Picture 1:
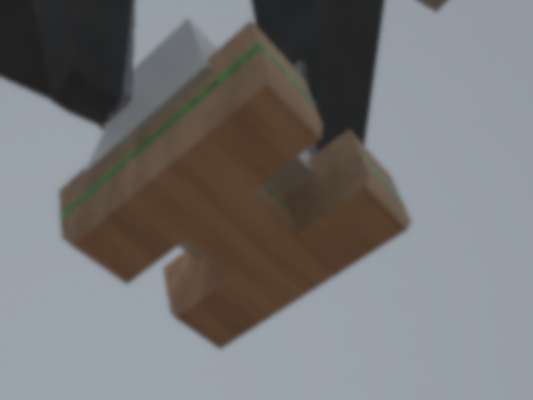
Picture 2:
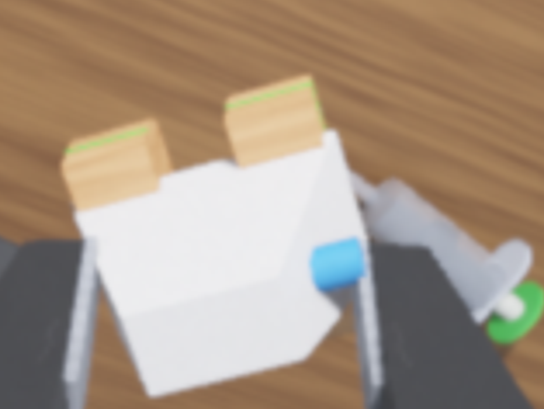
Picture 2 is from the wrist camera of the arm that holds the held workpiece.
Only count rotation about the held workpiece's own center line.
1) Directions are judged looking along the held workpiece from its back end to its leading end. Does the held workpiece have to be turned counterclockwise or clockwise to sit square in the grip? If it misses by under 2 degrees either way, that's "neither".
clockwise
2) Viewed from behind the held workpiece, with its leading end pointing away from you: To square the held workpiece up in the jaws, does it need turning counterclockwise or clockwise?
clockwise
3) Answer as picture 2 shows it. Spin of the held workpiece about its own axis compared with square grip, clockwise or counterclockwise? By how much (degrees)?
18 degrees counterclockwise
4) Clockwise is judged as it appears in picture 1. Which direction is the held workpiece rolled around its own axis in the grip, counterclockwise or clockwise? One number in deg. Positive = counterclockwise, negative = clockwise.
-18
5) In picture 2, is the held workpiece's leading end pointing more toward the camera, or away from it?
away
